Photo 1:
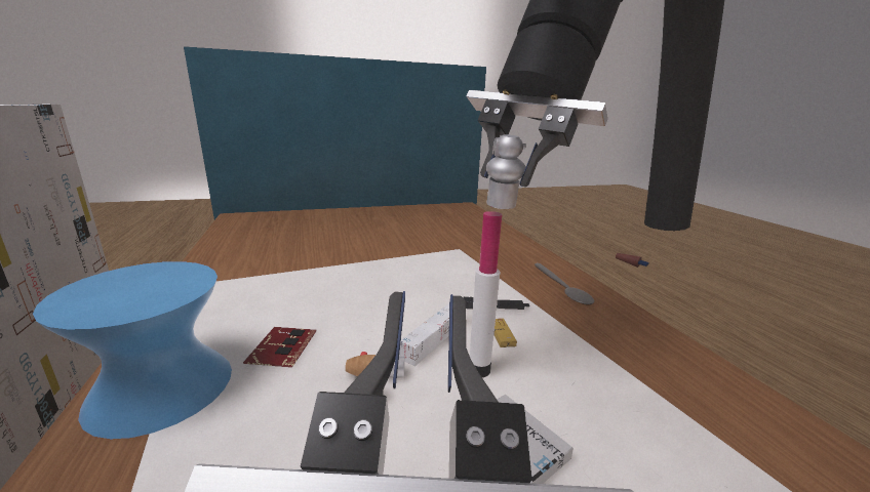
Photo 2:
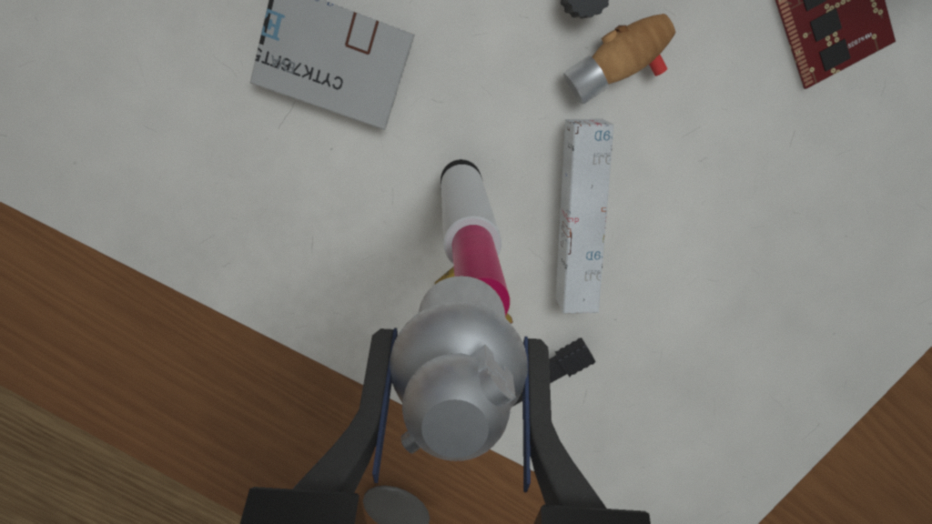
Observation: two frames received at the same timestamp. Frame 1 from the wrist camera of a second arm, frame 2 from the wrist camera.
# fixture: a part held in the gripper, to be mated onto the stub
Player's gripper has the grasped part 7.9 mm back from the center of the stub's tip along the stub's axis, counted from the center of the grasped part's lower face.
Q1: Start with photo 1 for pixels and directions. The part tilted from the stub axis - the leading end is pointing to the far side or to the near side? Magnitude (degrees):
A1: Far side, 4°

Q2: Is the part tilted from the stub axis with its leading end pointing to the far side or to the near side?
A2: Far side

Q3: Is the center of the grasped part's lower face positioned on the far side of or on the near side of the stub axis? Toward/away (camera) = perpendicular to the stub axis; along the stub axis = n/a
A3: Near side

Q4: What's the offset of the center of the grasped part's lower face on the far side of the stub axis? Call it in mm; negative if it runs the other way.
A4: -2.4

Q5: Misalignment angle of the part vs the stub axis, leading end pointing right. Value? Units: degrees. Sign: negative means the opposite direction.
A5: -2

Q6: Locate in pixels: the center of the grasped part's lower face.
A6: (501,204)

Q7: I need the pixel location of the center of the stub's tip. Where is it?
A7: (492,213)

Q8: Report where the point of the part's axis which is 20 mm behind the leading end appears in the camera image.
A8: (505,176)

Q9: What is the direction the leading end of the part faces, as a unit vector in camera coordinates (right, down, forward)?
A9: [-0.06, 0.90, 0.42]

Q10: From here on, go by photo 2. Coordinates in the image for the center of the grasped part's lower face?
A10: (461,316)

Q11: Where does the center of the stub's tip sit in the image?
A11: (483,302)

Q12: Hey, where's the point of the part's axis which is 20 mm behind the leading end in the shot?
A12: (459,354)

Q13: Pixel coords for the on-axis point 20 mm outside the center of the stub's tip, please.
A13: (490,341)

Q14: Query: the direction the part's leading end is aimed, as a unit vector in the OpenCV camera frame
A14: [0.01, -0.29, 0.96]

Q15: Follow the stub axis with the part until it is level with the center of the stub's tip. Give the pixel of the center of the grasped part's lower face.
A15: (460,302)

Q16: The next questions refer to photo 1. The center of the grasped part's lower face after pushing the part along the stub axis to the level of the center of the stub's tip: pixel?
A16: (500,215)

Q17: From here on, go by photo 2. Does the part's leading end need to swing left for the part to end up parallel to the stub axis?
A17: Yes

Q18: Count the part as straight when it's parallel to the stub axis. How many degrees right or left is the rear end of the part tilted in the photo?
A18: 3° left.
